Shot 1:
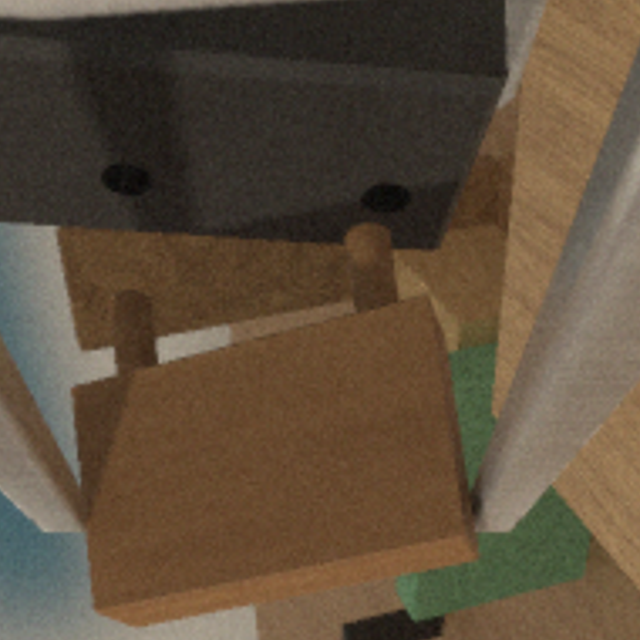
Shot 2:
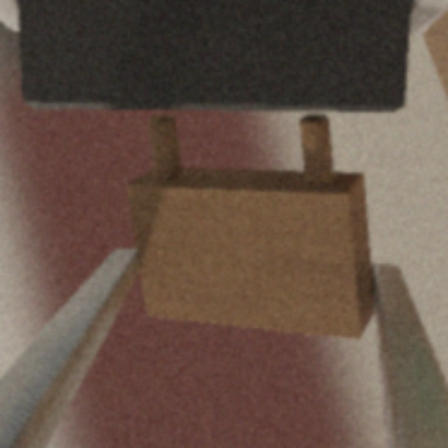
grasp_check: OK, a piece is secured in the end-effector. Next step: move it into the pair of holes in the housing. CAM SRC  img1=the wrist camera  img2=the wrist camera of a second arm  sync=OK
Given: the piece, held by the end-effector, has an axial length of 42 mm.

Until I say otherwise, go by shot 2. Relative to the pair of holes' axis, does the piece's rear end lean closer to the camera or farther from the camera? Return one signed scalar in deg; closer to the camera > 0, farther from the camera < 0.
0
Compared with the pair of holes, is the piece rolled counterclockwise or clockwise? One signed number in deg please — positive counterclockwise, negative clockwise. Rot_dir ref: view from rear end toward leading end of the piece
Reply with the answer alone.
23
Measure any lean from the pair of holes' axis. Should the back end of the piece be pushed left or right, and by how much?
Left, 7°
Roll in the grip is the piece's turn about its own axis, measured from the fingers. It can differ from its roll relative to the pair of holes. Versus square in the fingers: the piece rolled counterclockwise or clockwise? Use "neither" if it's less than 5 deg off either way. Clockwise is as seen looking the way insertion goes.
counterclockwise
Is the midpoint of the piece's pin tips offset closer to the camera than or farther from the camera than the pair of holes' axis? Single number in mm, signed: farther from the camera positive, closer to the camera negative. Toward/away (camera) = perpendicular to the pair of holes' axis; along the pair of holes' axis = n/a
5.4
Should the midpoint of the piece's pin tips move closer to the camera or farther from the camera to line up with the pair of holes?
closer
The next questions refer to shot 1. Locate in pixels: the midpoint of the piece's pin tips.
(244, 266)
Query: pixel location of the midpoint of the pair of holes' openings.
(258, 189)
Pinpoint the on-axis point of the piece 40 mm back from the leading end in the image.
(283, 568)
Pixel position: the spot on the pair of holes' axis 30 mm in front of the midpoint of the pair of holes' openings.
(257, 416)
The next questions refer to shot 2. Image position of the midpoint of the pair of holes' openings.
(241, 85)
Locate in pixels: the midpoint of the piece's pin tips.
(234, 116)
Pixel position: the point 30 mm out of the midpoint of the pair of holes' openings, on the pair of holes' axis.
(239, 237)
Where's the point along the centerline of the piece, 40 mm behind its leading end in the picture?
(257, 303)
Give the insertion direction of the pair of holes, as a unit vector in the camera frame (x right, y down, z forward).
[0.01, -0.97, -0.25]
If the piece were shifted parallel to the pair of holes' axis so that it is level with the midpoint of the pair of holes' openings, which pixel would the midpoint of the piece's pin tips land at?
(234, 79)
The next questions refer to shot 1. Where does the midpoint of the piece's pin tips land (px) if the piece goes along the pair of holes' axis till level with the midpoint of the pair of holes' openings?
(245, 214)
